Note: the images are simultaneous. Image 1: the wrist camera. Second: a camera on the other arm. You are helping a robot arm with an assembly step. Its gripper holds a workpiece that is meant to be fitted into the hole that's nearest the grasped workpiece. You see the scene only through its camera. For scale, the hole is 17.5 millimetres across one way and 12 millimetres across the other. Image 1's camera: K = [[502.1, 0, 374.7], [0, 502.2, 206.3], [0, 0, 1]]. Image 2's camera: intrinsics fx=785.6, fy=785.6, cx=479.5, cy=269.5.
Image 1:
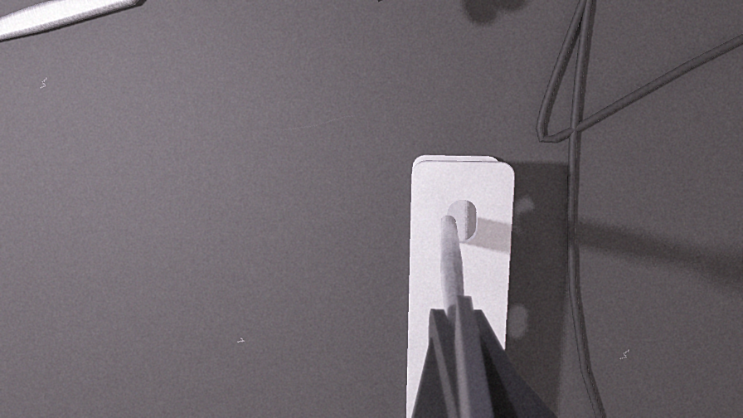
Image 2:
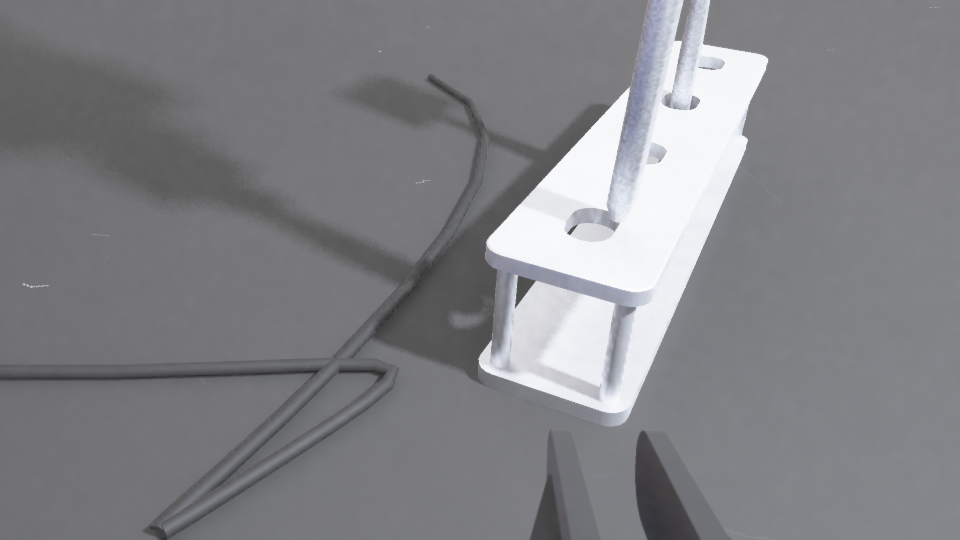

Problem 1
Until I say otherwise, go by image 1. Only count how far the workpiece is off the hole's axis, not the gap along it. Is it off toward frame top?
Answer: No
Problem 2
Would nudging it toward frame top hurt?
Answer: No
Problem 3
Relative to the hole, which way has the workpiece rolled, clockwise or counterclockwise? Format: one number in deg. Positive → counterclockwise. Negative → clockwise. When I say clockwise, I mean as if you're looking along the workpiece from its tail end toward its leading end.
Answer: 0
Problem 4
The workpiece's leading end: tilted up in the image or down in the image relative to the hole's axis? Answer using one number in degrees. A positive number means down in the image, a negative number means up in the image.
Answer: -3
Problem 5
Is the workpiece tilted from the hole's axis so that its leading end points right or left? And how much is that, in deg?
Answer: right, 2°
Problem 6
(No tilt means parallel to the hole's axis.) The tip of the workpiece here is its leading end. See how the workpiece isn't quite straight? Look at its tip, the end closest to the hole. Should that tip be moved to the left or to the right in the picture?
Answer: Left
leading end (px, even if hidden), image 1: (447, 227)
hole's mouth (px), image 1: (462, 221)
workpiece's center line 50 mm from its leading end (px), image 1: (451, 269)
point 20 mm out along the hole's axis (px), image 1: (467, 232)
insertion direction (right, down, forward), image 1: [0.08, -0.16, 0.98]
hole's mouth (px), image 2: (592, 224)
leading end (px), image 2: (619, 216)
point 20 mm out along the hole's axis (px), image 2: (603, 147)
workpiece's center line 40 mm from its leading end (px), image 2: (655, 49)
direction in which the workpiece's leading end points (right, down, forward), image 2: [-0.10, 0.85, 0.51]
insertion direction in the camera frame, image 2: [-0.05, 0.84, 0.54]
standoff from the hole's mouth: 2.9 mm
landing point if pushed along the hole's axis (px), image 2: (617, 226)
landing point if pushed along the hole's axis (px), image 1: (447, 225)
